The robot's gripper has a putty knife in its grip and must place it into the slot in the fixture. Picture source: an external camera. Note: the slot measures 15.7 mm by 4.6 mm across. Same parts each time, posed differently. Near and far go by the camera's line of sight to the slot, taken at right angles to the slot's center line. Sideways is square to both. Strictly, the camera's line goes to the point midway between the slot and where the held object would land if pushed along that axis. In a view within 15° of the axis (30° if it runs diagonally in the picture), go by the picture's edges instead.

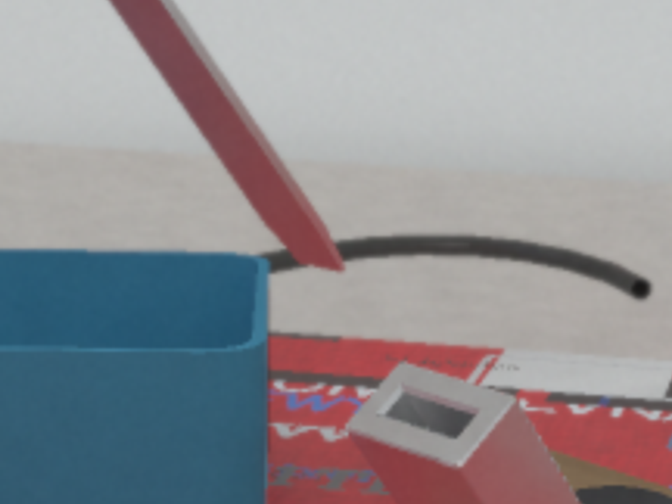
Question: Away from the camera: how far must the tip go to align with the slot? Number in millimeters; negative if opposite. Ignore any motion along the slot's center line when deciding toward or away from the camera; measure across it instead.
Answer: -1
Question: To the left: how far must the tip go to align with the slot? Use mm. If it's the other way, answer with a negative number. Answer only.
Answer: -1
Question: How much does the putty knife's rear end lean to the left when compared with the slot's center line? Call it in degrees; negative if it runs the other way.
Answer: 1

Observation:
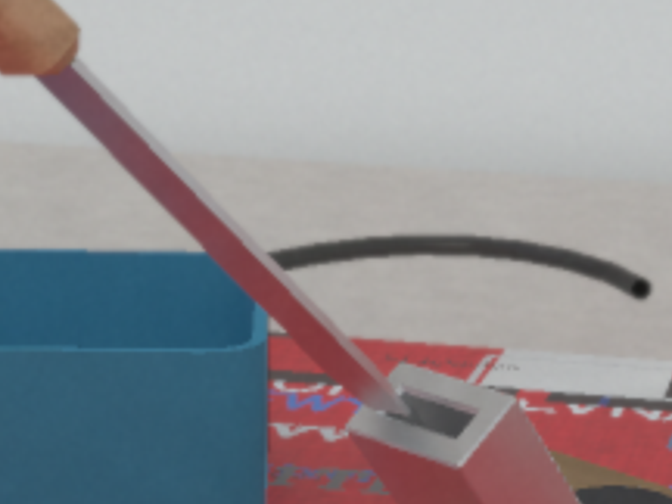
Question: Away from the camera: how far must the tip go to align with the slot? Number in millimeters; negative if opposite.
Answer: -3
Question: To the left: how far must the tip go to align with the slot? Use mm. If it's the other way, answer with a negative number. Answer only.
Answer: -4
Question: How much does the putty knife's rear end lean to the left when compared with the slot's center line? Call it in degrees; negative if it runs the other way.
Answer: 9

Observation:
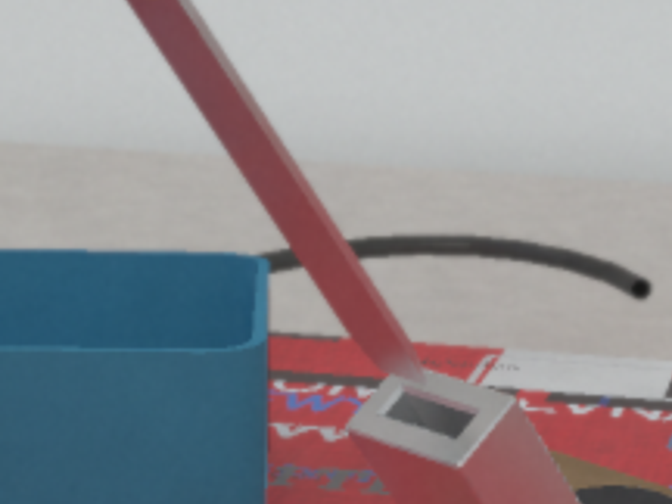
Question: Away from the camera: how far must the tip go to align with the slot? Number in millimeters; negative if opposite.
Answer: 0
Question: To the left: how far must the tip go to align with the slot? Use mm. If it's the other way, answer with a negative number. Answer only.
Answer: 0
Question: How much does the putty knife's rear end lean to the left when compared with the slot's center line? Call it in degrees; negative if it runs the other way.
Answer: 0

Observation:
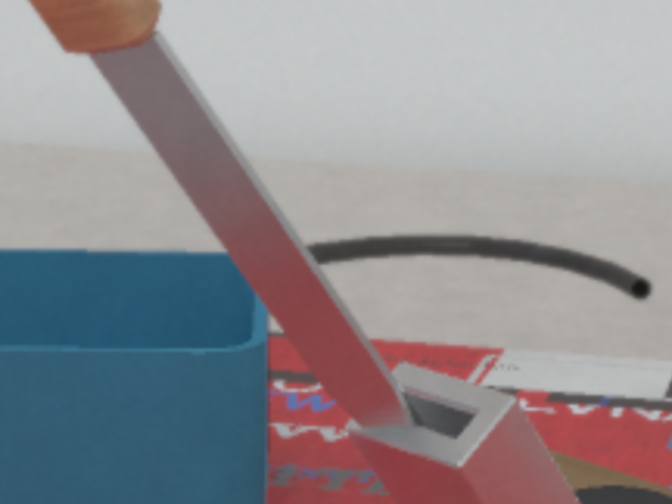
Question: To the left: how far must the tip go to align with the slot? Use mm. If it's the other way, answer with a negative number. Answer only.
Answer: -6
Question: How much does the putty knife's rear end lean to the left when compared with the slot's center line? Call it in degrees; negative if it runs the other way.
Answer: 1

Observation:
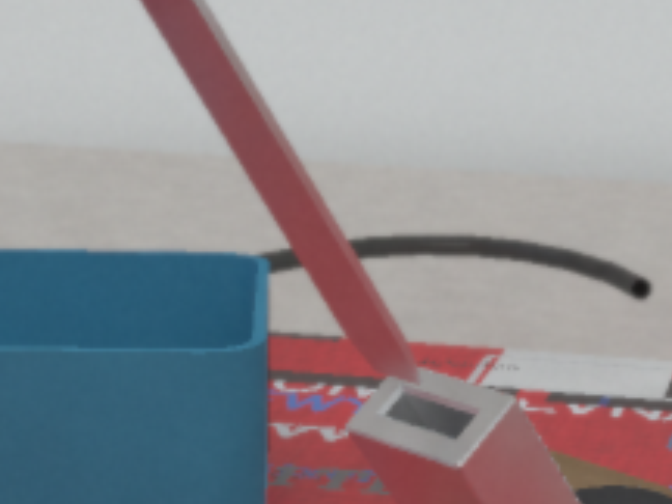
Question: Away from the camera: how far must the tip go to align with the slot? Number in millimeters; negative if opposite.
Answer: 1
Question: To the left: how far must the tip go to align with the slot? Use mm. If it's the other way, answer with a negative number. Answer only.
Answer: -1
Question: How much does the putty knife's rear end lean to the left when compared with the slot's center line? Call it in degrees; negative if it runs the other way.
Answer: -2

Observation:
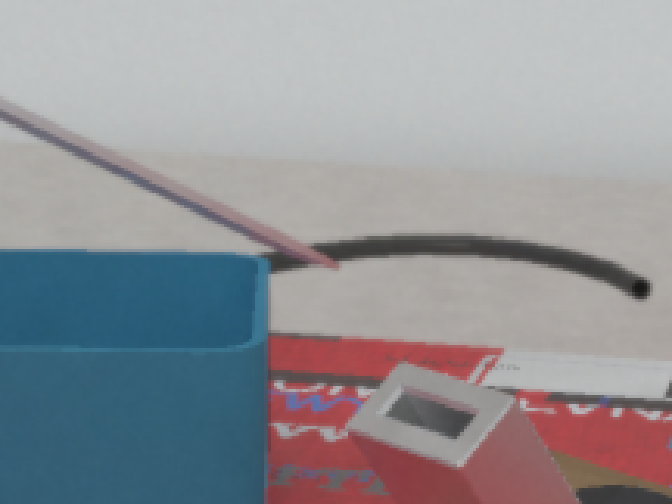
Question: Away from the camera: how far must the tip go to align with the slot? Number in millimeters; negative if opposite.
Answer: -5
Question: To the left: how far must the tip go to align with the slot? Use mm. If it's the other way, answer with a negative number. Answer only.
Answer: -1
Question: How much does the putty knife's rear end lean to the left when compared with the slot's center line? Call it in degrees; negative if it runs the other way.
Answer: 27

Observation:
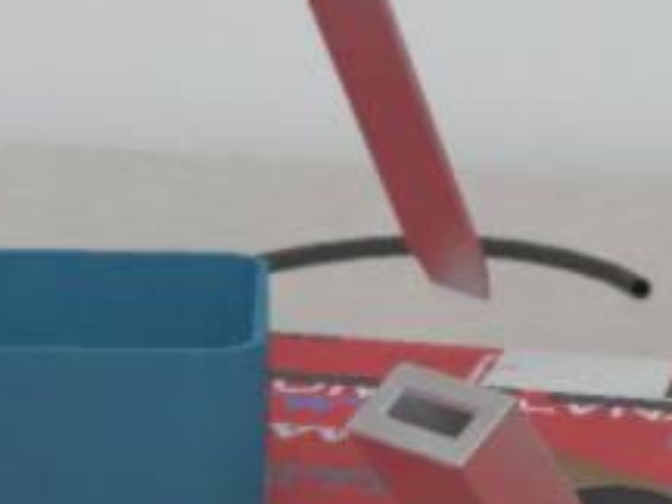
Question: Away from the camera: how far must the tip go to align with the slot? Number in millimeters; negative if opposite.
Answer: -2
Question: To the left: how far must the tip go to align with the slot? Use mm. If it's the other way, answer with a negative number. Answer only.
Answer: 13
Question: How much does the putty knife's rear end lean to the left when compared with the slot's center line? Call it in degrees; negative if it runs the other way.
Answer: -7

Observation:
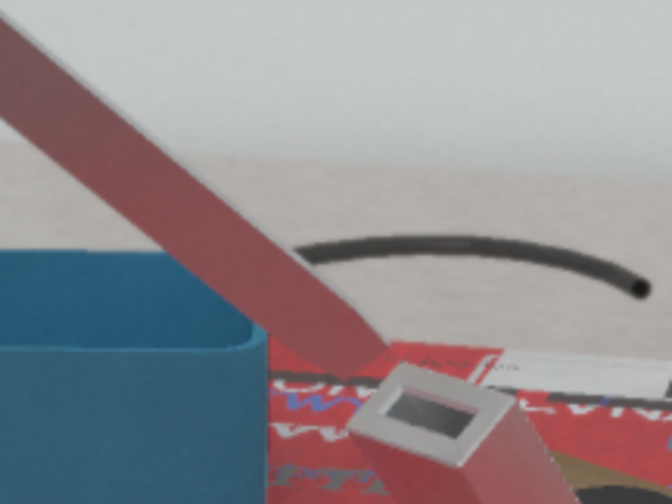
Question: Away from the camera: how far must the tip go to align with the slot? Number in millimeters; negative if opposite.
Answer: 0
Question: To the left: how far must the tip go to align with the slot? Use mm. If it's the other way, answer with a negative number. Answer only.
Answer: -3
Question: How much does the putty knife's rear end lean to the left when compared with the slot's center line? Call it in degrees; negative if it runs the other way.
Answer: 16
